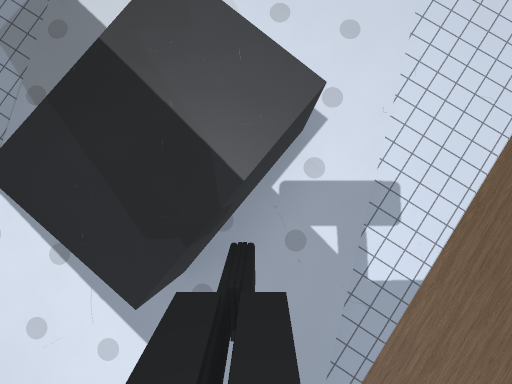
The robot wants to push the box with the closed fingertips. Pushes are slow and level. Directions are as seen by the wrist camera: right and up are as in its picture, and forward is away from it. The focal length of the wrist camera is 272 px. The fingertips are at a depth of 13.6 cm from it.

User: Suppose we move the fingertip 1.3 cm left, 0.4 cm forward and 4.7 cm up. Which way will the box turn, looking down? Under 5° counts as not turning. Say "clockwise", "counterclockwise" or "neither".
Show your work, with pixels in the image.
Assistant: The push goes from (243, 262) to (218, 168).
In the image, it goes mostly up.
The center of mass is at (177, 145). Projected to the push's height, it's at (166, 136).
The push's line passes right of the center of mass.
Pushing up, right of the center of mass, turns it counterclockwise.
Answer: counterclockwise

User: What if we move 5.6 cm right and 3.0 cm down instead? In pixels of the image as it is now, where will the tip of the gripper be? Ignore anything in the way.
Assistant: (354, 322)

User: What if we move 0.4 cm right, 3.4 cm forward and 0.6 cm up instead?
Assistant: (251, 239)

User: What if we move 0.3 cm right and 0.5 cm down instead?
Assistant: (248, 273)

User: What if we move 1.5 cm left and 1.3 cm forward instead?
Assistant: (216, 256)

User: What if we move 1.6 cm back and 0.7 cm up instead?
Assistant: (241, 257)

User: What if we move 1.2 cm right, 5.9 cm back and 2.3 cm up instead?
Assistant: (274, 235)
